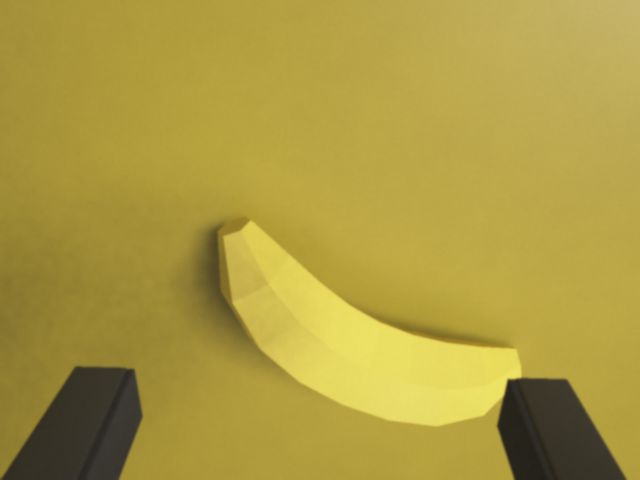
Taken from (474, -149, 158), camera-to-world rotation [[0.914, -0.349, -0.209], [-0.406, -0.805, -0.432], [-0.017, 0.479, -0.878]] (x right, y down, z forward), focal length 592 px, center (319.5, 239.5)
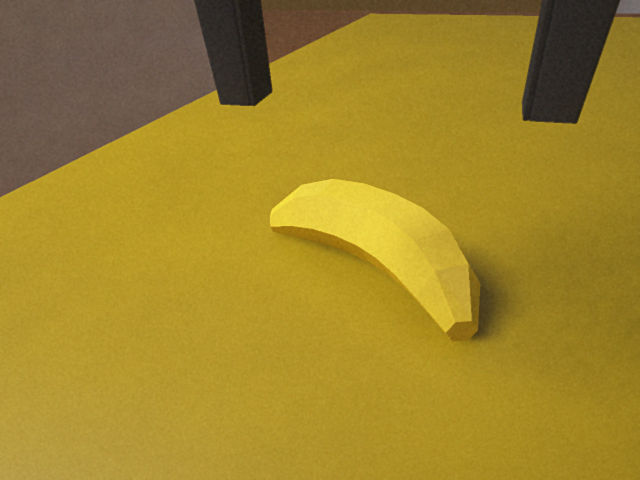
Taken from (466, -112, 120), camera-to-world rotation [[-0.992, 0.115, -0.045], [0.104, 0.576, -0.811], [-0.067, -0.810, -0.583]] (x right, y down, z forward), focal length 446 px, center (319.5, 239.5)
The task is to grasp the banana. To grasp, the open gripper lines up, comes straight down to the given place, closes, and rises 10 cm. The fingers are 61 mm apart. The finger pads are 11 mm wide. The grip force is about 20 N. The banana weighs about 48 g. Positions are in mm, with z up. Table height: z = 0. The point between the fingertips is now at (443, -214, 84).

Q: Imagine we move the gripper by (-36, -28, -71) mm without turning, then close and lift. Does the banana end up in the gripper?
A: No

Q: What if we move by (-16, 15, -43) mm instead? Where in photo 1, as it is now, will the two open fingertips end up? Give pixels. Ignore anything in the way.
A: (97, 232) and (365, 239)
